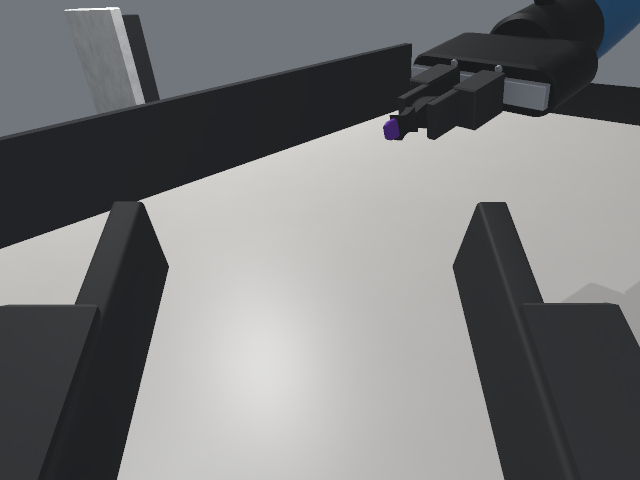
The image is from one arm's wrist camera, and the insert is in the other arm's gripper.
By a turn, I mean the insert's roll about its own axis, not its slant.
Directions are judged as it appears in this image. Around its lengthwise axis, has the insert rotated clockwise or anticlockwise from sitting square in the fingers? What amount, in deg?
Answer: 9.8° anticlockwise
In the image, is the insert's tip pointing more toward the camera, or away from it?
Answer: Toward
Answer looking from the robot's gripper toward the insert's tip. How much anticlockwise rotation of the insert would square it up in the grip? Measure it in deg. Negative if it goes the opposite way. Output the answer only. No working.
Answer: +9.8
